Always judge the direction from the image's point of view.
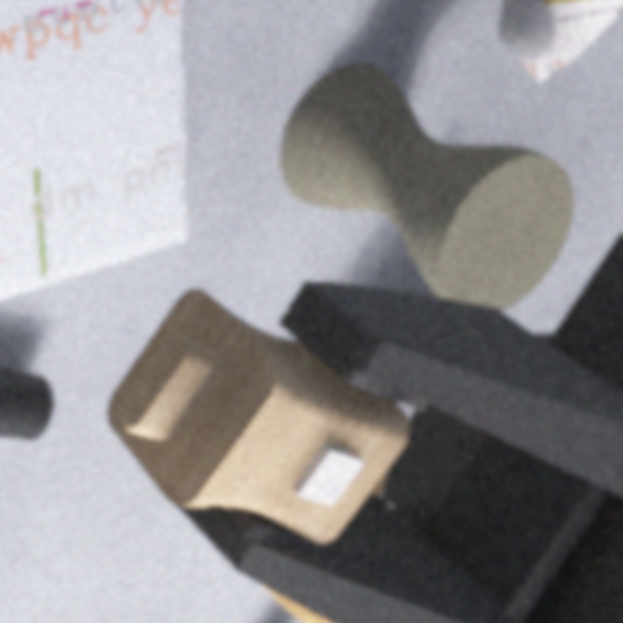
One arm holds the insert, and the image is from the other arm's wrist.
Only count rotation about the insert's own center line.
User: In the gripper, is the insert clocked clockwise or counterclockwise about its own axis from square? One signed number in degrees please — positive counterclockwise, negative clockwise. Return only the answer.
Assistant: -4
